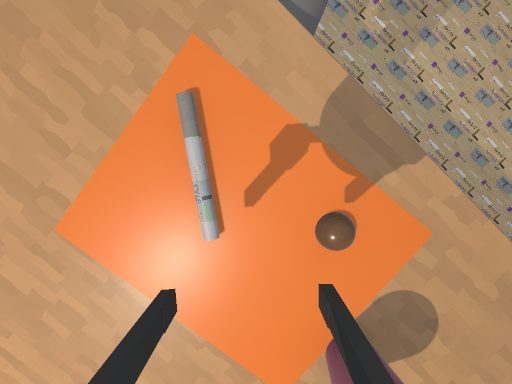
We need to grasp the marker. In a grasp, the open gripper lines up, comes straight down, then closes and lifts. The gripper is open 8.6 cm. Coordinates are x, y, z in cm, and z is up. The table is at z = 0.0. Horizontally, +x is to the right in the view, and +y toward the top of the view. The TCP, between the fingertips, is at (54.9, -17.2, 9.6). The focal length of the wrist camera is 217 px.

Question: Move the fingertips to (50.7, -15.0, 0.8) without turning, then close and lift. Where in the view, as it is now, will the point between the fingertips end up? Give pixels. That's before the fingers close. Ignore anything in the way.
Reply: (209, 223)

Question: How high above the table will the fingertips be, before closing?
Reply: 0.8 cm

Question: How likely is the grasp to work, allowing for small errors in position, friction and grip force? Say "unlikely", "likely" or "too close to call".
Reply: likely

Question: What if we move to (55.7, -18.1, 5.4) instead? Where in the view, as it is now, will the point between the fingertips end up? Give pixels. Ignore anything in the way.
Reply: (259, 277)

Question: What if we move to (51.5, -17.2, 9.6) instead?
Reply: (190, 297)

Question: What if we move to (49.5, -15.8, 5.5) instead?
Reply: (181, 249)

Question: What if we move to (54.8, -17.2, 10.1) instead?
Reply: (244, 302)
